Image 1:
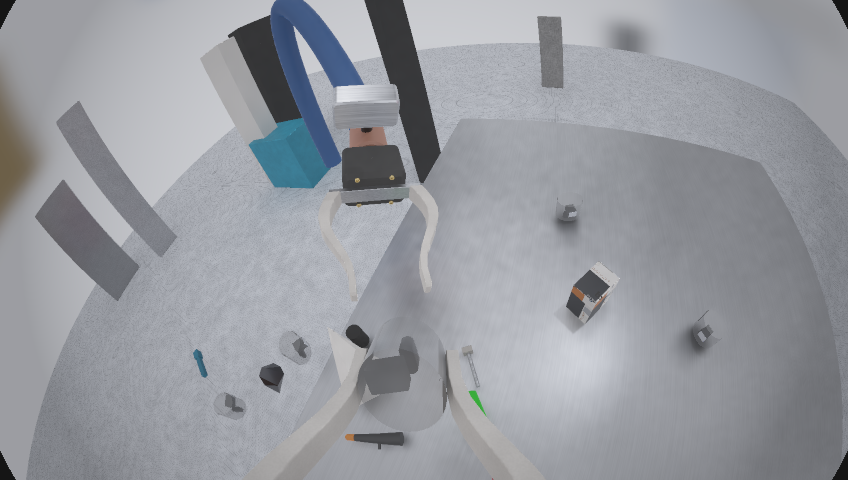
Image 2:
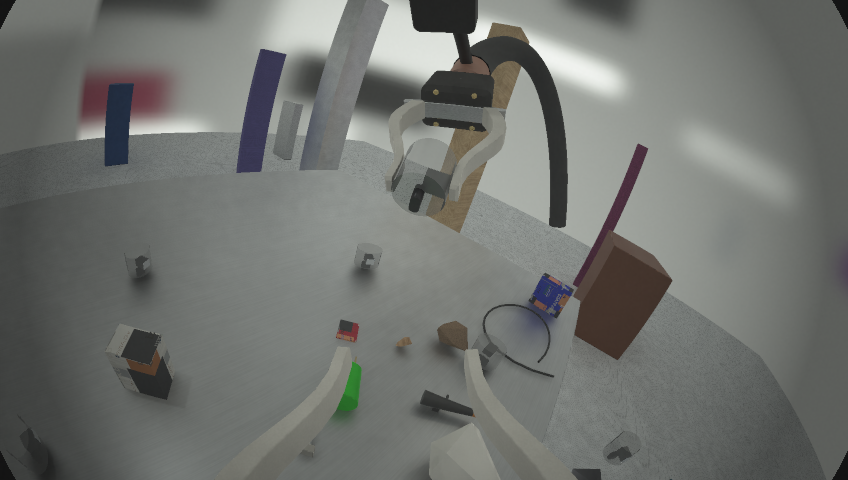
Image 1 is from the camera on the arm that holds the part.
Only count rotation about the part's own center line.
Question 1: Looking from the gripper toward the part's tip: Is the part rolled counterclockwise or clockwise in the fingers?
counterclockwise
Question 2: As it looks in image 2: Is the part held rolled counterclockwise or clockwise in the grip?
clockwise
